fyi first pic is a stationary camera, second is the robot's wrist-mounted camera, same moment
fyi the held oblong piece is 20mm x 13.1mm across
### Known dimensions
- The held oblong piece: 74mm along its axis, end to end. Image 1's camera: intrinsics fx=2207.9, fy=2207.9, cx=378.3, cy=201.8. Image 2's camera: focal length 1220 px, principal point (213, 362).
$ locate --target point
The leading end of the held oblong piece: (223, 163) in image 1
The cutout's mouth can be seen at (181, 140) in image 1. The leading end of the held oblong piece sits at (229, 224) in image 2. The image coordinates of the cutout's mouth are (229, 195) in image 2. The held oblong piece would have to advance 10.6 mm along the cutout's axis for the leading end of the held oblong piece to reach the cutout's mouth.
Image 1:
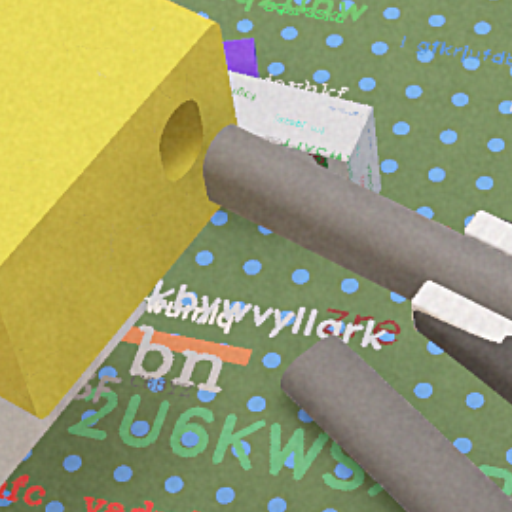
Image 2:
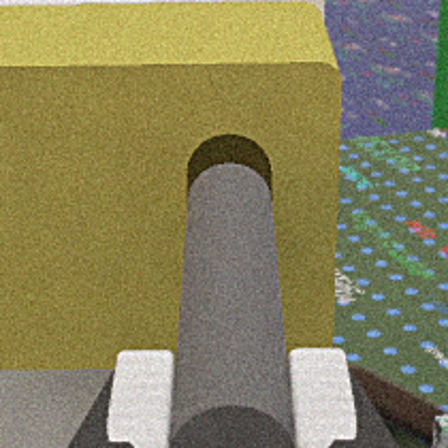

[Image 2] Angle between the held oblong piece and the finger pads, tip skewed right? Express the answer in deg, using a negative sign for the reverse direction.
0

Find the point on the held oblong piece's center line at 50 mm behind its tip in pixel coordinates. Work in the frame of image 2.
(231, 378)

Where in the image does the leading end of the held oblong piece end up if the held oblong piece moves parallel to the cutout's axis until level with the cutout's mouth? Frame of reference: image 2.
(229, 200)

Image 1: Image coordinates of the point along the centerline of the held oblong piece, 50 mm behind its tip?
(426, 262)

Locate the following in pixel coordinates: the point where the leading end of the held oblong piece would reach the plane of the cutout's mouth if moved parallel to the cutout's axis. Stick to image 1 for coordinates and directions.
(182, 143)

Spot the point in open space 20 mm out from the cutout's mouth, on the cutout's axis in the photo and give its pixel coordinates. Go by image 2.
(229, 242)

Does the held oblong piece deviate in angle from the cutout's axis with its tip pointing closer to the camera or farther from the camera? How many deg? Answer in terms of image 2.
0°

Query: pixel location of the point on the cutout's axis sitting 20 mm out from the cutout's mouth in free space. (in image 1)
(259, 179)

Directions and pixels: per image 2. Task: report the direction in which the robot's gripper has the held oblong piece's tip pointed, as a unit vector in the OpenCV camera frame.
[0.01, -0.47, 0.88]

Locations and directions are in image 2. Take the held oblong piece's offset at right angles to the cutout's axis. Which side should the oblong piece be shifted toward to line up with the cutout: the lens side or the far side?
the lens side
